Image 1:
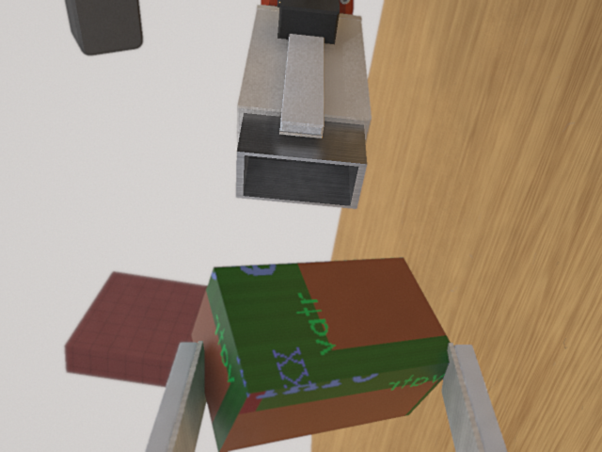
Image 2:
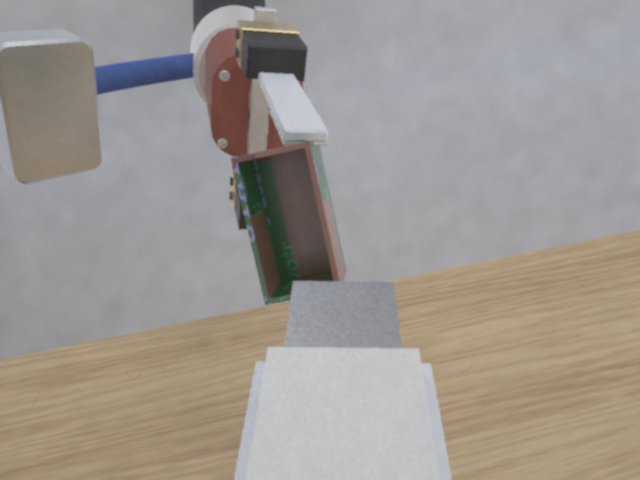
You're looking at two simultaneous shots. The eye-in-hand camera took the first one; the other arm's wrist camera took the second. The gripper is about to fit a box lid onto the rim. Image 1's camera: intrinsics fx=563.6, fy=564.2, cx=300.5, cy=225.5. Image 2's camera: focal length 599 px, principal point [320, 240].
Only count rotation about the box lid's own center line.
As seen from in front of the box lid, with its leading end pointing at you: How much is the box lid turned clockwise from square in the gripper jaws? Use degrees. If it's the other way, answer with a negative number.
-21
